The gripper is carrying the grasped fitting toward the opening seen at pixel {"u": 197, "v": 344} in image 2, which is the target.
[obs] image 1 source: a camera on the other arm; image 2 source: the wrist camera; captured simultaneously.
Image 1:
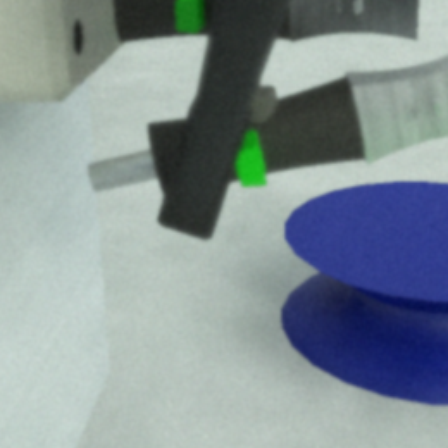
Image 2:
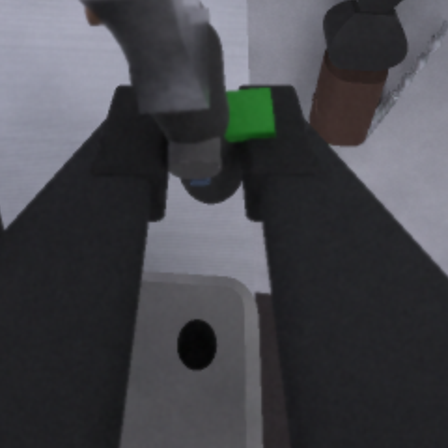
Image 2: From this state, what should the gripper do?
Tilt the grasped fitting's tail end 8° right and 12° away from the camera, pivoting on its leading end. Shift the grasped fitting 3 mm left and 19 mm towards the camera. Then slide it straight in.
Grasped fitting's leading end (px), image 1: (92, 178)
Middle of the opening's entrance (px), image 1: (78, 37)
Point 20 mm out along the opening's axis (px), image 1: (228, 35)
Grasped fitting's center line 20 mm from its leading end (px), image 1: (235, 145)
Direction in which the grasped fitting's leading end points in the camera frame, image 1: [-0.96, 0.22, 0.16]
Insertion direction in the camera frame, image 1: [-0.97, -0.02, 0.23]
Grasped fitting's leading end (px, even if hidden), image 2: (220, 181)
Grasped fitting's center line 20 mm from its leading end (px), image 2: (199, 125)
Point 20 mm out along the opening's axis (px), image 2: (195, 265)
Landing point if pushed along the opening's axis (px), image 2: (220, 185)
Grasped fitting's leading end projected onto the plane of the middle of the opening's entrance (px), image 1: (84, 177)
